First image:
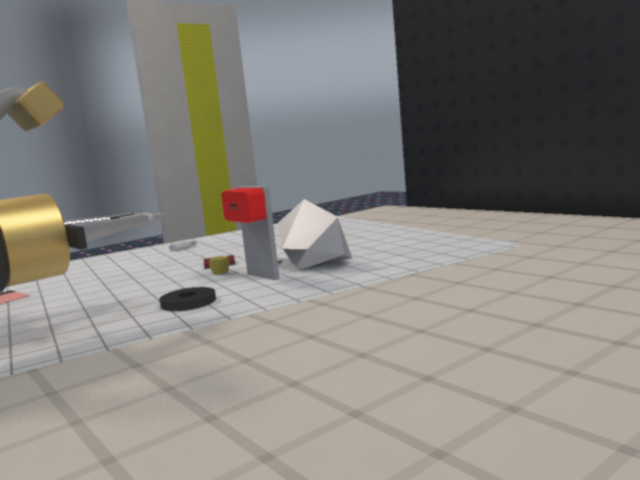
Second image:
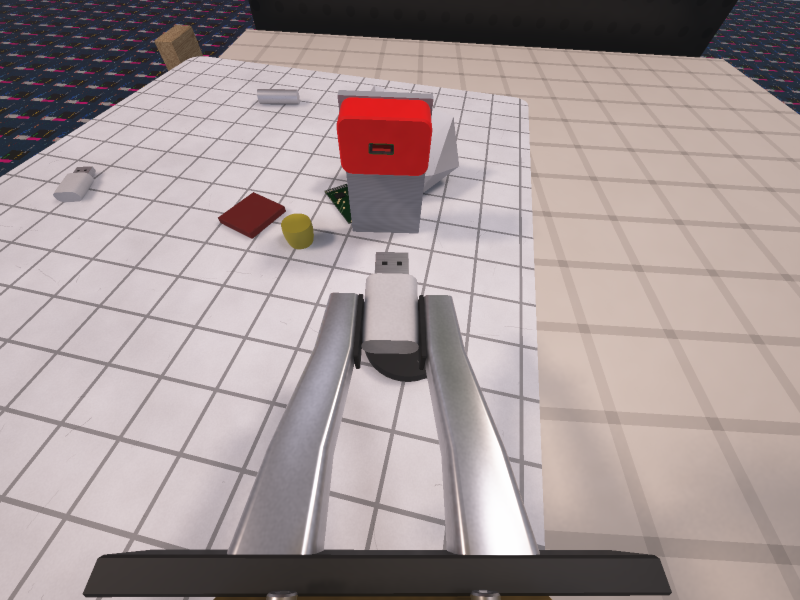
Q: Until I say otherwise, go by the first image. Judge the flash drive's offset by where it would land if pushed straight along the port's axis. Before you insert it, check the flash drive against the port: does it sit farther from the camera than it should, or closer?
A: Closer

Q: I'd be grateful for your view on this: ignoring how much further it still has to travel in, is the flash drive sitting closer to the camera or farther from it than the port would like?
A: closer

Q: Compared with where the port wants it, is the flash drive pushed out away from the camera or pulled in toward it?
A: Pulled in

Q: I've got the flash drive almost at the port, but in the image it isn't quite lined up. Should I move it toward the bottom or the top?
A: bottom
